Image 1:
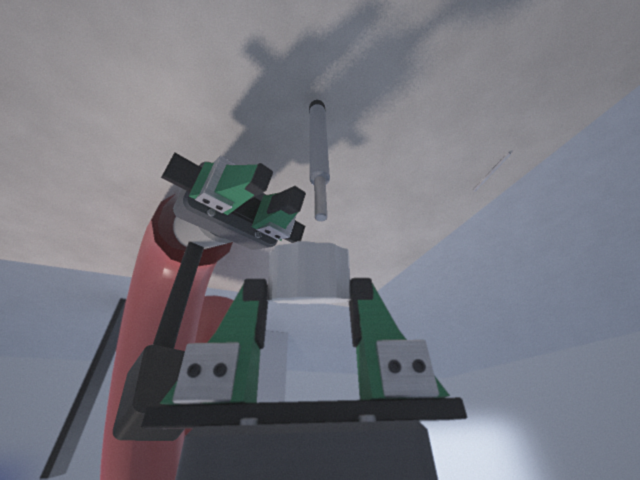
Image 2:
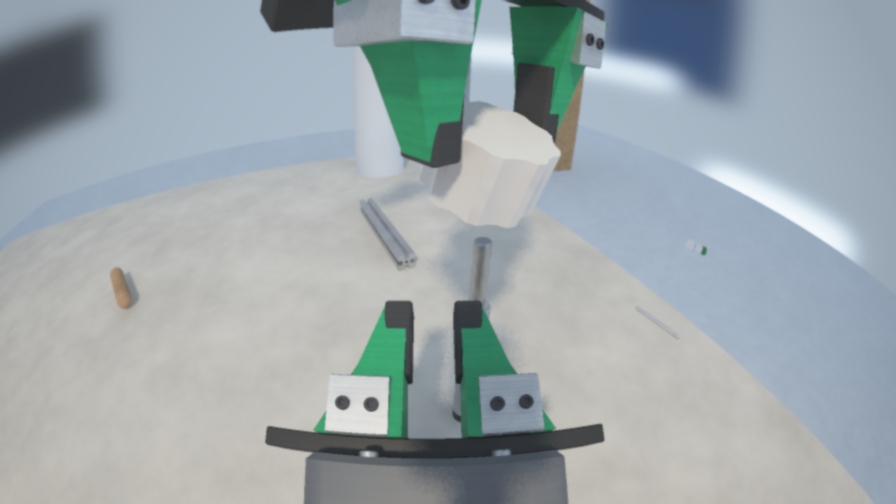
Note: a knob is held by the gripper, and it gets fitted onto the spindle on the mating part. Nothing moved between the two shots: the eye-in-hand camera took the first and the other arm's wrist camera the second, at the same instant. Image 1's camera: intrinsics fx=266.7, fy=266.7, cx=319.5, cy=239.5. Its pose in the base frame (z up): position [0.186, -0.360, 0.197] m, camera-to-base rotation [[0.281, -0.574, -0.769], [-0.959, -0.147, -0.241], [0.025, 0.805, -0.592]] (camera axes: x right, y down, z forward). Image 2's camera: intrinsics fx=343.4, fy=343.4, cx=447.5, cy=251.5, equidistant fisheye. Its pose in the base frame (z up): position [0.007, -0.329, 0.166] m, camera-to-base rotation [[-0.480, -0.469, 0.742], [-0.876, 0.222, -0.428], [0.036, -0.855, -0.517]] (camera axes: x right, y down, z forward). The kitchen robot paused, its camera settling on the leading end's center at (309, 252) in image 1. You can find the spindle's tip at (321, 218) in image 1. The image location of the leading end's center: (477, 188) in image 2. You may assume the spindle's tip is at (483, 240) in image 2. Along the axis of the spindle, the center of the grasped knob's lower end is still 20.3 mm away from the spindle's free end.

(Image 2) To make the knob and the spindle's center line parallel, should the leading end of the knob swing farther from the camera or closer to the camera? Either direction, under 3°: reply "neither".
Closer
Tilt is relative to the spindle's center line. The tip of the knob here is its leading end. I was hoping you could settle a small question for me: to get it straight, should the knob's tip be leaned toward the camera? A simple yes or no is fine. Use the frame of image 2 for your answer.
Yes
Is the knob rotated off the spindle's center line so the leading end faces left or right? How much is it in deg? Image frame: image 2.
Left, 14.1°
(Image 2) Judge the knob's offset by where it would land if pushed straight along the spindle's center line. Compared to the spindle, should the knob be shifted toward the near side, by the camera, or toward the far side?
Toward the far side, 5 mm.
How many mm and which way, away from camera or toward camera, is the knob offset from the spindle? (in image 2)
5 mm toward the camera.
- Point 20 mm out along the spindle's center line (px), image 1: (322, 251)
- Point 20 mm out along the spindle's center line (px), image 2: (488, 185)
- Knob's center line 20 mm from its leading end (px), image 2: (498, 132)
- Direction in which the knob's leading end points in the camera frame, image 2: [-0.25, 0.68, 0.69]
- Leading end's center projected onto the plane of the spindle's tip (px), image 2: (472, 246)
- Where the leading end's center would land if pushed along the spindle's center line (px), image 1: (309, 218)
